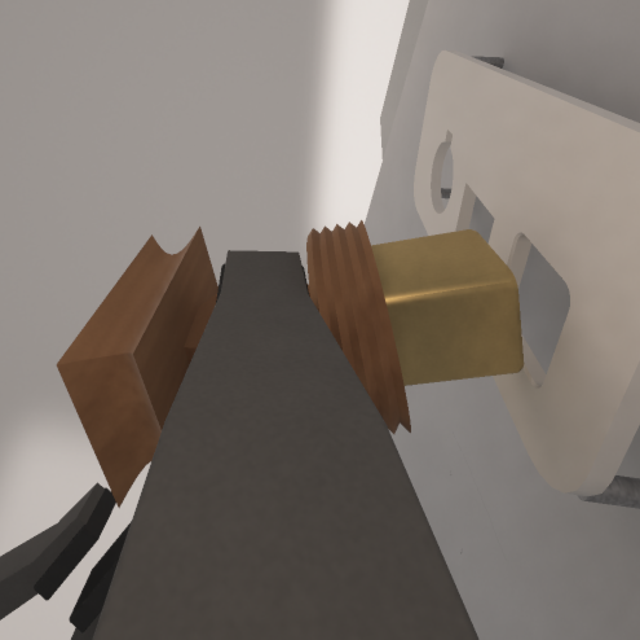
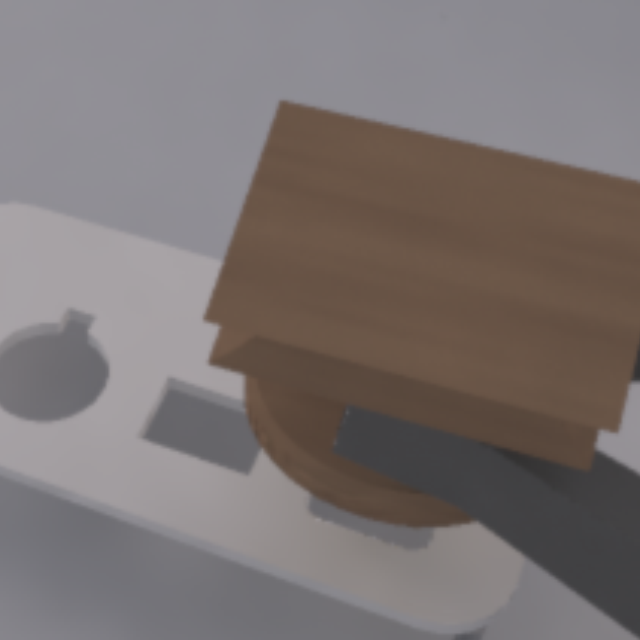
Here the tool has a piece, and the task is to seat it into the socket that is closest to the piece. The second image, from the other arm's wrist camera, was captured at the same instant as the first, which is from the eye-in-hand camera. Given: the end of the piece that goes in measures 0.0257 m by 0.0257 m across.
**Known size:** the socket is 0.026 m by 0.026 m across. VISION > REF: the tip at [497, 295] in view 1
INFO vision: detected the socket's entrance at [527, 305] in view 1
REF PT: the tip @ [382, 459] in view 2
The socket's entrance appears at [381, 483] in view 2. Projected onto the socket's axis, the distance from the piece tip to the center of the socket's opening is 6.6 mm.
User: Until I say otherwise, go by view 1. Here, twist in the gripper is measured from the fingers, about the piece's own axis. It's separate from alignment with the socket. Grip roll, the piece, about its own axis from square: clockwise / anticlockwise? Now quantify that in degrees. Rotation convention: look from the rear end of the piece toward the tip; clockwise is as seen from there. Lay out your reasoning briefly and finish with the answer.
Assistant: Across its tip, its midline runs from [492, 249] to [501, 338]
Square in the fingers, that would run from [492, 249] to [500, 337]
So it's rolled about 0°
Answer: 0°
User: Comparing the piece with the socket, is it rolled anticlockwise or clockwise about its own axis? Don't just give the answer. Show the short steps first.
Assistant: Across its tip, its midline runs from [492, 249] to [501, 338]
Matched to the socket, that would run from [494, 251] to [499, 335]
So it's rolled about 4° anticlockwise
Answer: anticlockwise
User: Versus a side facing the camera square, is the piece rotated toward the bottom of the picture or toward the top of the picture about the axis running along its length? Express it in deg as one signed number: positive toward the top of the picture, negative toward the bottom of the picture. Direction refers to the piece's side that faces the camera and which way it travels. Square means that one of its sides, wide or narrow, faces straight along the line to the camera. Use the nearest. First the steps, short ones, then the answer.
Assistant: Across its tip, its midline runs from [492, 249] to [501, 338]
Square to the camera, that would run from [481, 244] to [513, 350]
So it's rolled about 36° toward the bottom of the picture
Answer: -36
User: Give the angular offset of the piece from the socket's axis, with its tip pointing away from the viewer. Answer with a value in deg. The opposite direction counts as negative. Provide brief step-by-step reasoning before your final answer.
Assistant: If it were straight, the piece would be seen about 68° from end-on
It's seen about 74° from end-on
Its rear end leans 74 - 68 = 6° away from the viewer, so its tip points toward the viewer
Answer: -6
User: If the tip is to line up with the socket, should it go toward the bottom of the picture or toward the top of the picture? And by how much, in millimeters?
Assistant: 1.7 mm down
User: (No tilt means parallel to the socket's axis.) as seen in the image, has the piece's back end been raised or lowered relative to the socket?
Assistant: it's been lowered.
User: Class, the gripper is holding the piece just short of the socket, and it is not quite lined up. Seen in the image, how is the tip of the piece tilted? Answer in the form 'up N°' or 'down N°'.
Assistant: up 14°
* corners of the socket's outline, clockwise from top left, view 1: [517, 229], [572, 293], [537, 392], [494, 313]
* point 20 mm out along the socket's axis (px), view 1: [438, 296]
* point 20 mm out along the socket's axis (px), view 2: [393, 428]
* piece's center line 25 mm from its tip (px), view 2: [393, 417]
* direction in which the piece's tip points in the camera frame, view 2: [0.12, 0.36, 0.92]
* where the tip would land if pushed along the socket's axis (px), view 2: [378, 476]
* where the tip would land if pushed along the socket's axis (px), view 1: [526, 297]
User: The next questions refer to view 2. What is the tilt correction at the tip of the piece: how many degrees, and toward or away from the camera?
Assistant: 15° toward the camera
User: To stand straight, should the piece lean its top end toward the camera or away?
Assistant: away
